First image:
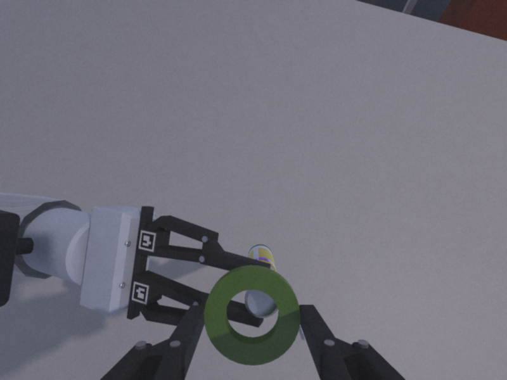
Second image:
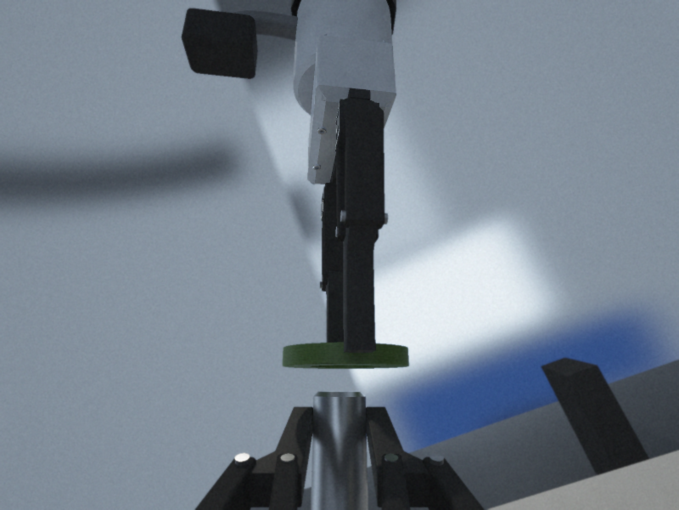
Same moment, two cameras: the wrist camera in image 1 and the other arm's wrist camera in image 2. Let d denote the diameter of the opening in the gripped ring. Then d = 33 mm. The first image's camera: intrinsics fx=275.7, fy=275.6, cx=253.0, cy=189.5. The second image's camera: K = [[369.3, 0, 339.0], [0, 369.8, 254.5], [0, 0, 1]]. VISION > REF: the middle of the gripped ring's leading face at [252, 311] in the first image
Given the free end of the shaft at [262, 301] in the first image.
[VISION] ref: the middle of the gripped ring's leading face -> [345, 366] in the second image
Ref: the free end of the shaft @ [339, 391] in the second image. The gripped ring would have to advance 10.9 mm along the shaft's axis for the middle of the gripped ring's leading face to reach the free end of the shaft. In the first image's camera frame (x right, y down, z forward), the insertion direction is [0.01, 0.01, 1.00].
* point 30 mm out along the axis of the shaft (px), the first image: [263, 322]
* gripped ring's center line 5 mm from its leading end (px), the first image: [252, 314]
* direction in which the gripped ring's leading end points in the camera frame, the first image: [0.02, 0.01, 1.00]
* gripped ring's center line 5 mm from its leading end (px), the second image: [345, 355]
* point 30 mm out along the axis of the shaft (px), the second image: [339, 327]
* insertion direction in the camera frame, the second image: [0.00, 0.94, -0.33]
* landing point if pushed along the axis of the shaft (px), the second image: [345, 391]
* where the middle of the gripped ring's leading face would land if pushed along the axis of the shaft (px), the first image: [252, 304]

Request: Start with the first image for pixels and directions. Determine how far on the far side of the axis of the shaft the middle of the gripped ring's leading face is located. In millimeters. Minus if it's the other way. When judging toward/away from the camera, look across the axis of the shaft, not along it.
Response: +2

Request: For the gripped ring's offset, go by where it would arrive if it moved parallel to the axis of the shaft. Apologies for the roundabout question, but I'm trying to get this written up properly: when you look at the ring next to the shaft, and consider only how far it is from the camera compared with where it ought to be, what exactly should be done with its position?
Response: Move it closer to the camera

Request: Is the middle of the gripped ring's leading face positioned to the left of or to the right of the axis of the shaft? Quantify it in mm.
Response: left, 7 mm

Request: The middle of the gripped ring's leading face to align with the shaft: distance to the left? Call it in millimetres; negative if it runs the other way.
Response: -7
